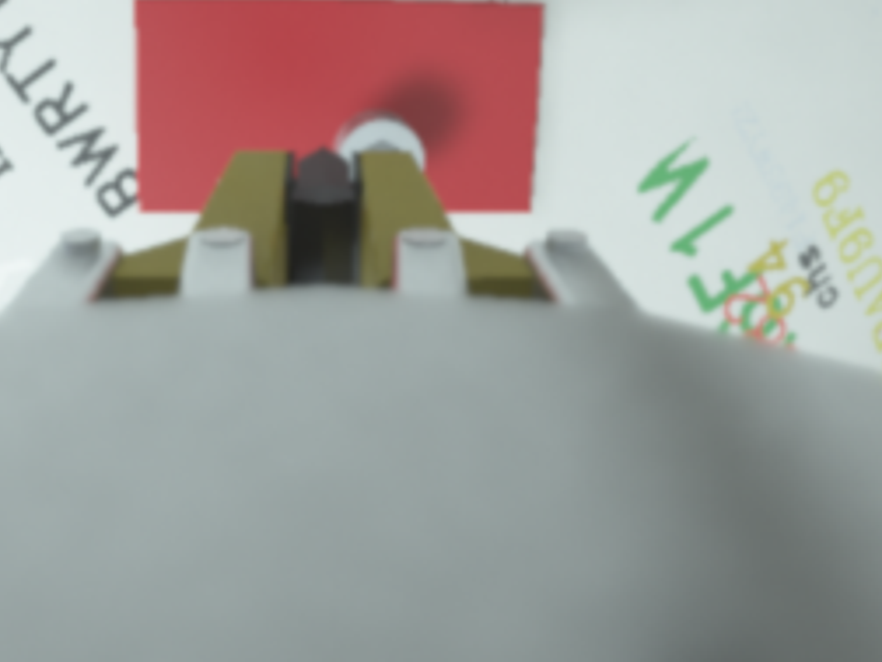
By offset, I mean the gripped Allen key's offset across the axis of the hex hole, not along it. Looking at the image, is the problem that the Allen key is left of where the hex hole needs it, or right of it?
It's left of it.

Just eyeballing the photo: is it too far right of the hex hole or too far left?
It's too far left.

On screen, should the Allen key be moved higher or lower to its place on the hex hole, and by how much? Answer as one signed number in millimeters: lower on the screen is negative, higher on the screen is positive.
-7 mm

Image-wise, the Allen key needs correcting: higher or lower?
Lower

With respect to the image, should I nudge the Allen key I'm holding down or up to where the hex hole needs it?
down

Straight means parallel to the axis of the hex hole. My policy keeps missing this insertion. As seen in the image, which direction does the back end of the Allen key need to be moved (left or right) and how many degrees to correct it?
Right, 3.6 degrees

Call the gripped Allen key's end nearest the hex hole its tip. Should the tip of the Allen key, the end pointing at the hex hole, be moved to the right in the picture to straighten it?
No
